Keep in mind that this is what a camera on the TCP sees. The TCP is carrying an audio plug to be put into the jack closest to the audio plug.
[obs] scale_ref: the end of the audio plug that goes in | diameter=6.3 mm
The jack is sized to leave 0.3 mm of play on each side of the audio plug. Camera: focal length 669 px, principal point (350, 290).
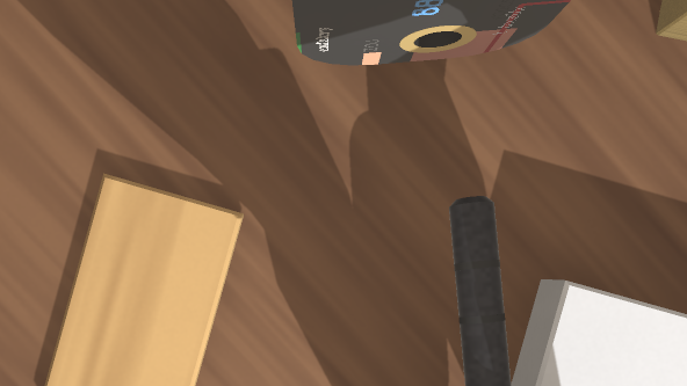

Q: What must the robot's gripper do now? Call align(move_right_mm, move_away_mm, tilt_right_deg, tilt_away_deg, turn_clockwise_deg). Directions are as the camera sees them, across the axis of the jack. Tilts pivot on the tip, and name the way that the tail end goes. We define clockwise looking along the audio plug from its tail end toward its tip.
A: align(-2.6, 1.5, 0, 3, 0)
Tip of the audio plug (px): (470, 198)
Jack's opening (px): (437, 39)
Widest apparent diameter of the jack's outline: 49 px
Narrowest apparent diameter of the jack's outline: 15 px
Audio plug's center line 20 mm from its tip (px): (483, 339)
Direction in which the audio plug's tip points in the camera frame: [-0.09, -1.00, 0.02]
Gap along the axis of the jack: 23 mm
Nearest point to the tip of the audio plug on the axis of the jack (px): (452, 201)
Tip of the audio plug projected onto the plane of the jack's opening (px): (456, 33)
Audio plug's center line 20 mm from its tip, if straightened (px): (483, 339)
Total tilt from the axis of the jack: 3 deg
